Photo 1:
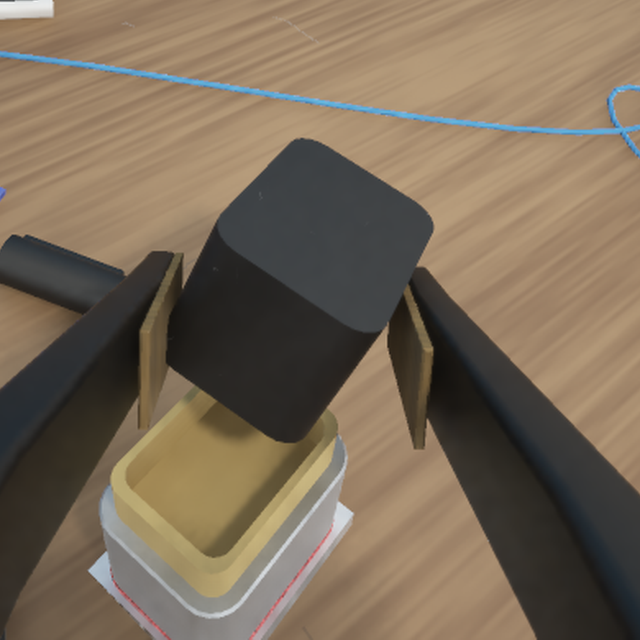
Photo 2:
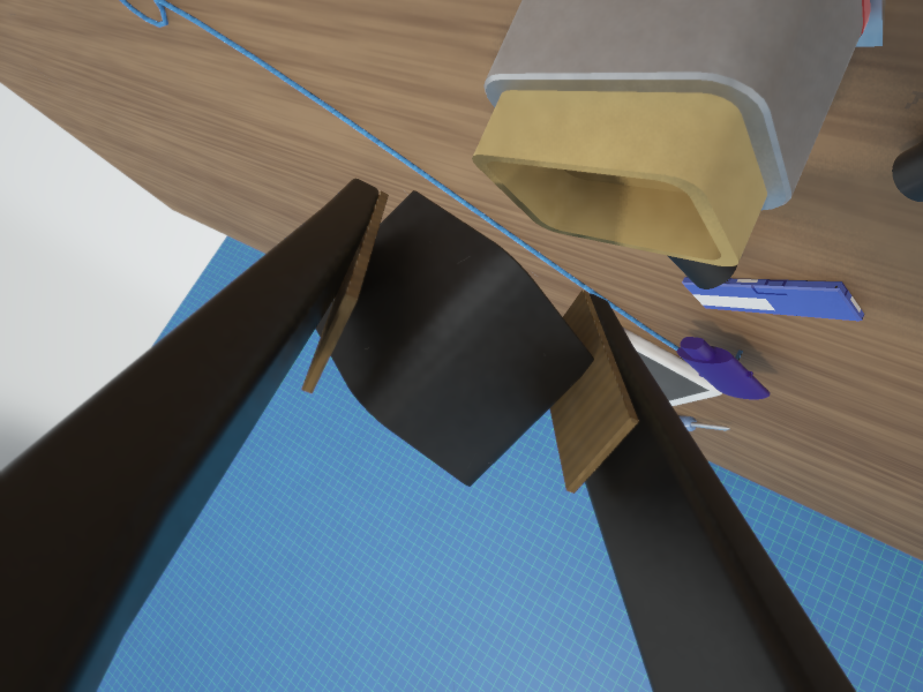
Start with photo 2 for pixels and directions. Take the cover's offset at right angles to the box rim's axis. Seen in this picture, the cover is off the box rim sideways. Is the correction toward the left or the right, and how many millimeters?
Toward the right, 11.9 mm

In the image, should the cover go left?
No

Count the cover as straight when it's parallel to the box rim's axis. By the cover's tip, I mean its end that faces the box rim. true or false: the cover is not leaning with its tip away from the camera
true

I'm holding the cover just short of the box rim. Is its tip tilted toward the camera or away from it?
Toward the camera.

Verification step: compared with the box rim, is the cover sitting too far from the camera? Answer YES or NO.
YES

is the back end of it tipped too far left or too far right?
left

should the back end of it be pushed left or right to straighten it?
right

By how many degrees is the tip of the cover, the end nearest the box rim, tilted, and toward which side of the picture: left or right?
21° to the right
